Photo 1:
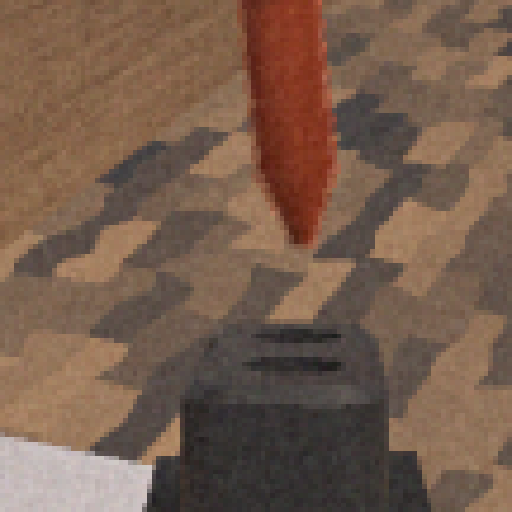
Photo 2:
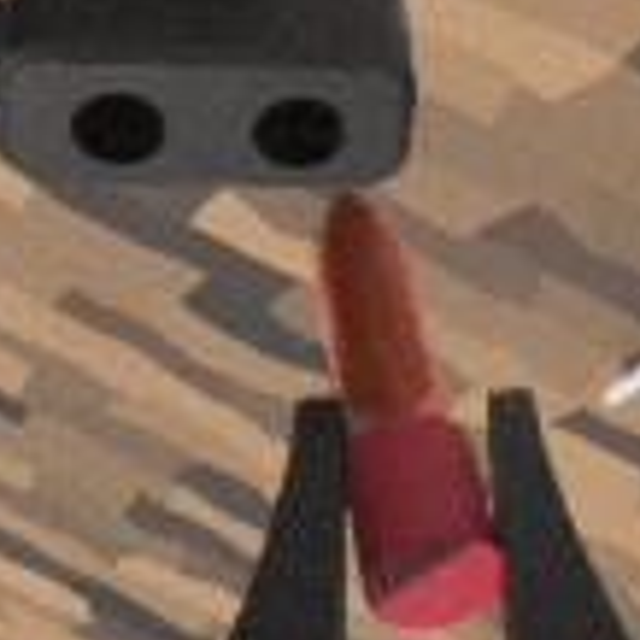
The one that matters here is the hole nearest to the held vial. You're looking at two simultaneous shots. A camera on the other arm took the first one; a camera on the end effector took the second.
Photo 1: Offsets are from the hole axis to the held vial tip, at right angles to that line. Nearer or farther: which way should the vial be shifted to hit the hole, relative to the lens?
Nearer

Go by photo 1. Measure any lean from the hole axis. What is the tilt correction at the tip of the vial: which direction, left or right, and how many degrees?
Left, 6°

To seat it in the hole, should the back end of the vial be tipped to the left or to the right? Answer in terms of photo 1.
right

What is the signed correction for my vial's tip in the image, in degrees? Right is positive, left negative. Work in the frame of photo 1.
-6°

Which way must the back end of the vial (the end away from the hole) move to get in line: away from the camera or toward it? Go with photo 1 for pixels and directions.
Toward it

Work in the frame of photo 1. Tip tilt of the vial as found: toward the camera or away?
As found, the tip is tilted 4° toward the camera.

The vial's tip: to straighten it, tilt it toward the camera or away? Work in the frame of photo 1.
Away, by 4°.
